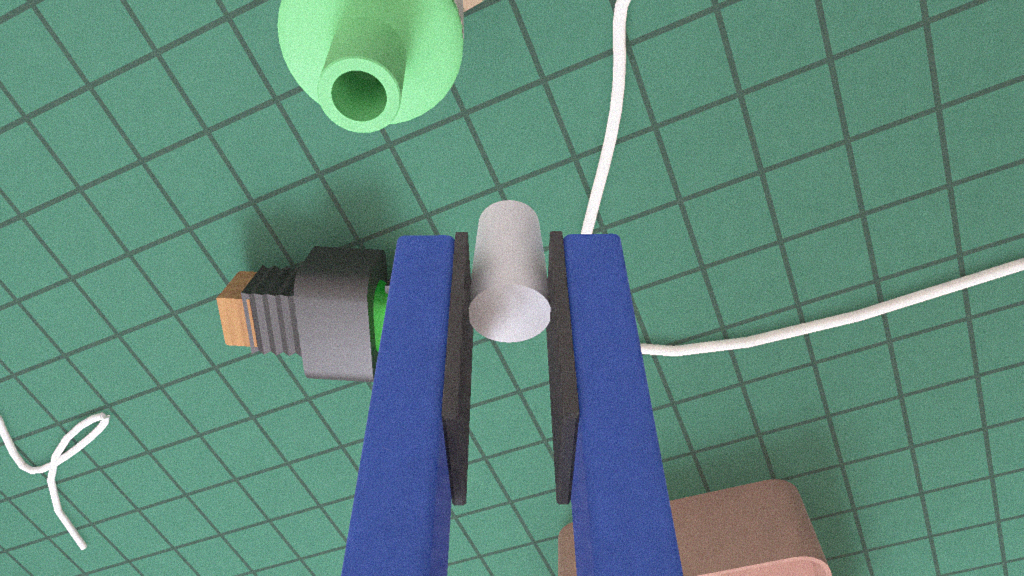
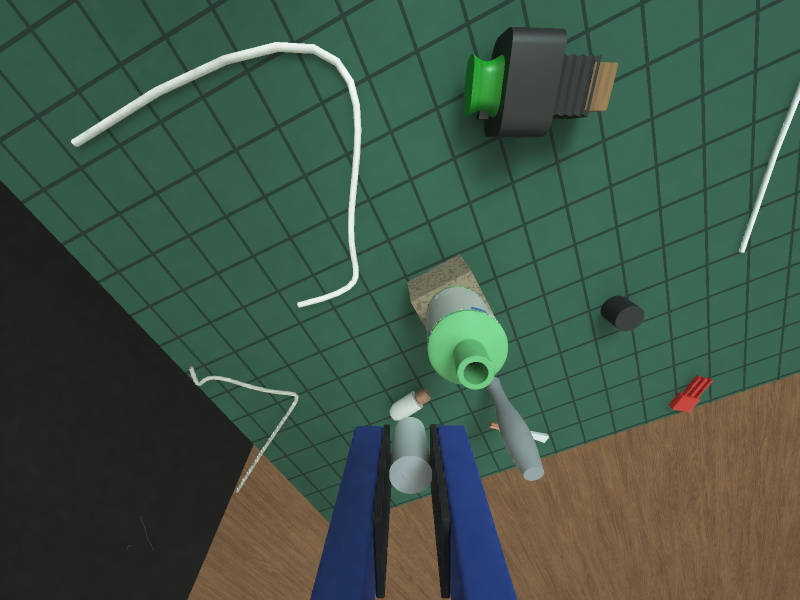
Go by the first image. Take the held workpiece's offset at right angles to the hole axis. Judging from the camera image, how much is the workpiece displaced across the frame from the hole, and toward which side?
31.1 mm toward the right
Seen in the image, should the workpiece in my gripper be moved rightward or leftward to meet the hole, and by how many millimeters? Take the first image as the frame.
Leftward, 31.1 mm
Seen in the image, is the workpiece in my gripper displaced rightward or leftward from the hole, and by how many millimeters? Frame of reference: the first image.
Rightward, 31.1 mm
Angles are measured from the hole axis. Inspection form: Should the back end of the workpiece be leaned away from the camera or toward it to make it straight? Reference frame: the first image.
The back end should be leaned 3° toward the camera.
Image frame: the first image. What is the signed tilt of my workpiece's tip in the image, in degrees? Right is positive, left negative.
2°
